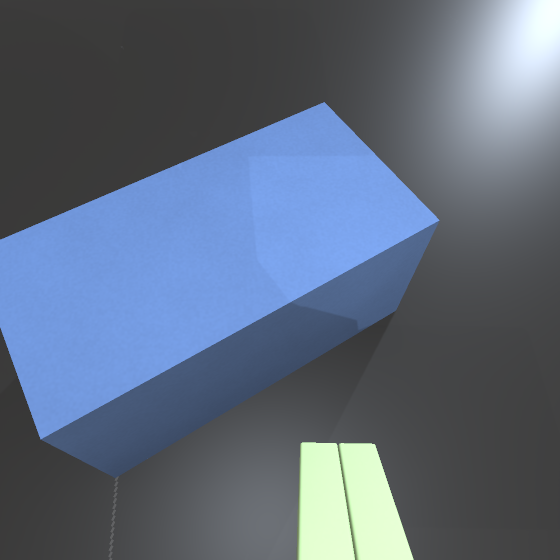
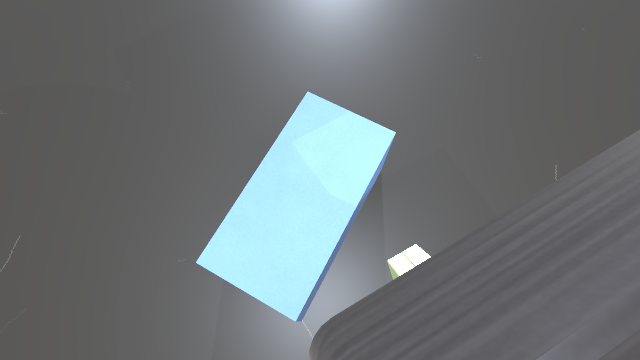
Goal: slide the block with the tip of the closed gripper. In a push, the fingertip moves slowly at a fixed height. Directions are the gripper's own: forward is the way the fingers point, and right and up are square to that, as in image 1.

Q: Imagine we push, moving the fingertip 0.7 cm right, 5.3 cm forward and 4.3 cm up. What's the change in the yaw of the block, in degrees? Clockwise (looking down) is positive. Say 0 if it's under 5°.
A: -30

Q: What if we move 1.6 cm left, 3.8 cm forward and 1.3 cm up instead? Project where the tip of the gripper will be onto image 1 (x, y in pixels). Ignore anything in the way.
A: [263, 335]

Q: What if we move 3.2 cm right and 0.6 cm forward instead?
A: [480, 461]
